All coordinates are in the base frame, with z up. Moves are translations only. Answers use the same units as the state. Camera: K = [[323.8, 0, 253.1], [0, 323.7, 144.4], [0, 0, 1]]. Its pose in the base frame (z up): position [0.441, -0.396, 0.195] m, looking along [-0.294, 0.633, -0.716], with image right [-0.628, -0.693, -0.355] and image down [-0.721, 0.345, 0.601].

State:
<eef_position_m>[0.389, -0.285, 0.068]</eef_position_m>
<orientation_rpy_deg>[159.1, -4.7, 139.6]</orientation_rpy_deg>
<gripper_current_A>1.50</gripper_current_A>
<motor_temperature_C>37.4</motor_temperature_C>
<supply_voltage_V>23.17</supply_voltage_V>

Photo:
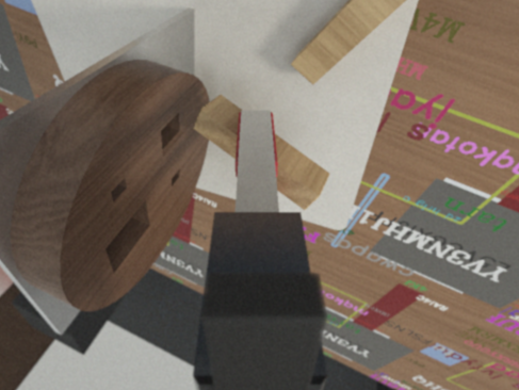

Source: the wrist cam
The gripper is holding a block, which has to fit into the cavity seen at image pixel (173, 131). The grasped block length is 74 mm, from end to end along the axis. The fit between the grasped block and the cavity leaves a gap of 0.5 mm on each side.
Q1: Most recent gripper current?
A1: 1.50 A
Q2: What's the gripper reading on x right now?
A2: 0.389 m
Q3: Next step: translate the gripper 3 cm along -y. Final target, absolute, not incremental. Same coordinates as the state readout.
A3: [0.389, -0.315, 0.068]
